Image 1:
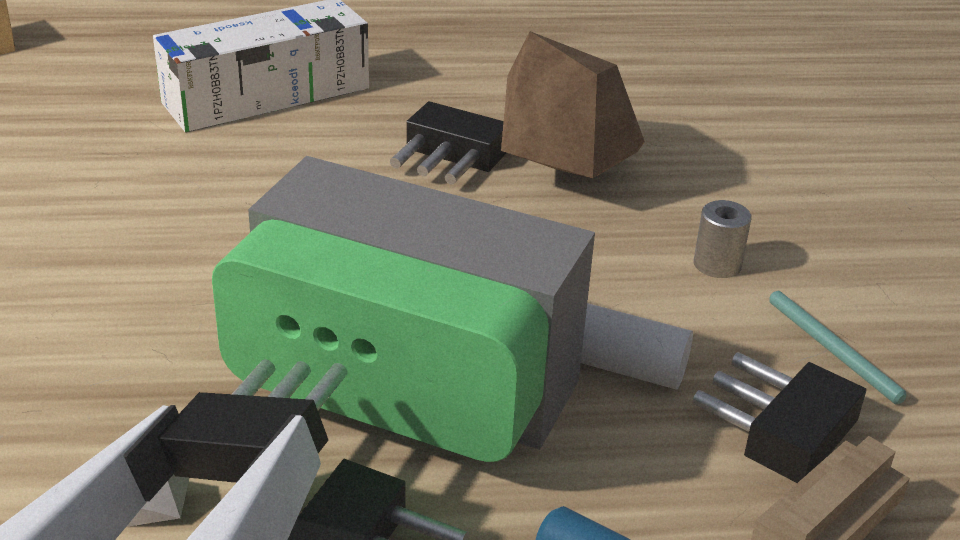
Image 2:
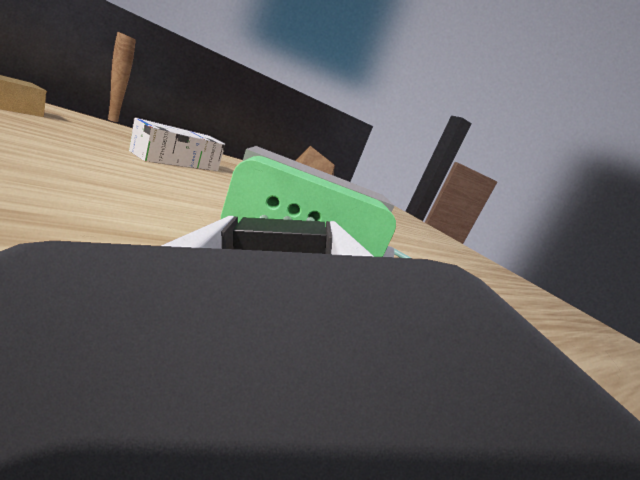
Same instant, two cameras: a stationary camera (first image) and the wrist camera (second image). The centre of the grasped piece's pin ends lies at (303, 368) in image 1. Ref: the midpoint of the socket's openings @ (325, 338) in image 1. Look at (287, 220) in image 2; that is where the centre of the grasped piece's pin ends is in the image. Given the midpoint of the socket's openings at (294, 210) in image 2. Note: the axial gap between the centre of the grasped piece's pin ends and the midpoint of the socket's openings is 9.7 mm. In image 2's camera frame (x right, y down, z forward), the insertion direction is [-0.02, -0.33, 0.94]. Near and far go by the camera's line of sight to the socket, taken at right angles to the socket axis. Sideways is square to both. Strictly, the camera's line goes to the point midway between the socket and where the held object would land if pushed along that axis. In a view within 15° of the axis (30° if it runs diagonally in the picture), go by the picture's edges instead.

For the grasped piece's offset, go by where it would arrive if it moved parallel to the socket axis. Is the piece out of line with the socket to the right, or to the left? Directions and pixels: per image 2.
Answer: left
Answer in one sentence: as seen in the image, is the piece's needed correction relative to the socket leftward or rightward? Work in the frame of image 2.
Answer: Its needed correction is rightward.
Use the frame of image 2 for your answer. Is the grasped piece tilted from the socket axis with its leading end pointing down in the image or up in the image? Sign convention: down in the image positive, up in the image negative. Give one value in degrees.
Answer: 0
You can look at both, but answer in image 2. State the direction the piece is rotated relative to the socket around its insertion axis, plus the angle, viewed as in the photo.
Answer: counterclockwise, 17°
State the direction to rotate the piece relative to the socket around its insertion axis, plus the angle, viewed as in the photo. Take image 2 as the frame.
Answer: clockwise, 17°
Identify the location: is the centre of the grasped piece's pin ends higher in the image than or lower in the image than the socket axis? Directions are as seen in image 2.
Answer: Lower
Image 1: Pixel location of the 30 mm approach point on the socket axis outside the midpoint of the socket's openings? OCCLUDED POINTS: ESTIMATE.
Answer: (269, 404)
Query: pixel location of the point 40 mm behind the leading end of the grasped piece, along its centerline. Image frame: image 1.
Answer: (223, 461)
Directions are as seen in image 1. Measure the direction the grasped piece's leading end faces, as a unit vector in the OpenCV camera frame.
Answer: [0.39, -0.53, 0.75]
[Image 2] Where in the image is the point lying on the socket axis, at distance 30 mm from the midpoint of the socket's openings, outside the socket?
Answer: (290, 225)
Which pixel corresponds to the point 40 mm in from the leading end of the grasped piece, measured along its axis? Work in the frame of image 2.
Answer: (279, 247)
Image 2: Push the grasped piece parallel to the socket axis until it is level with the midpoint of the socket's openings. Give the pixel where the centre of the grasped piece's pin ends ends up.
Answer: (288, 215)
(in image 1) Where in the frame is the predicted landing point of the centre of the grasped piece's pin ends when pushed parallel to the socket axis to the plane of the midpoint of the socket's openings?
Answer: (320, 347)
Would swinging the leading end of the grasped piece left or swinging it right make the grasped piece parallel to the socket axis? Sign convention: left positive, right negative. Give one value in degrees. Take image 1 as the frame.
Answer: 0
